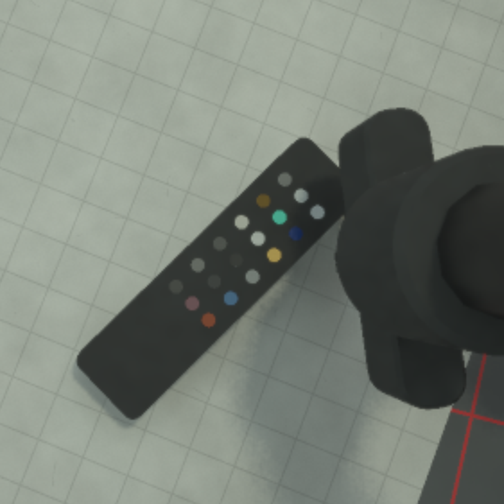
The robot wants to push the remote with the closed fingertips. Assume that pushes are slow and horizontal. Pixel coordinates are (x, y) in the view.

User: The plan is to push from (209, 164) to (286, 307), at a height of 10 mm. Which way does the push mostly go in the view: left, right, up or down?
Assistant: down

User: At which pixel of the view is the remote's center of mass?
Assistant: (217, 276)

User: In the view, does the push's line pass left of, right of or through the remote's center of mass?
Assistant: Right of it

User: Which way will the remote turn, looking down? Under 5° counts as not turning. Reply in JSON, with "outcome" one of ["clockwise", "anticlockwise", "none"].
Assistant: {"outcome": "clockwise"}
